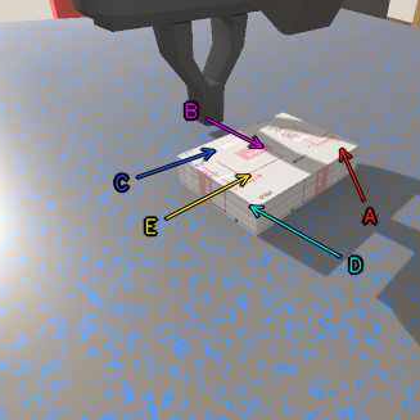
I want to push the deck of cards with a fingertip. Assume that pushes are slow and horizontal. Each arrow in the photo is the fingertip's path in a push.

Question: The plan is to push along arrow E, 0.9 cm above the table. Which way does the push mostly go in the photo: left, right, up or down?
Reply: right

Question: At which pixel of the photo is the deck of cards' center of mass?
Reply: (272, 162)

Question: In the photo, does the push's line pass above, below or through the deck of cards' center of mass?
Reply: Through it

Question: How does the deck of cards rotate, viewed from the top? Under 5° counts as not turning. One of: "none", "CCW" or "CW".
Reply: none
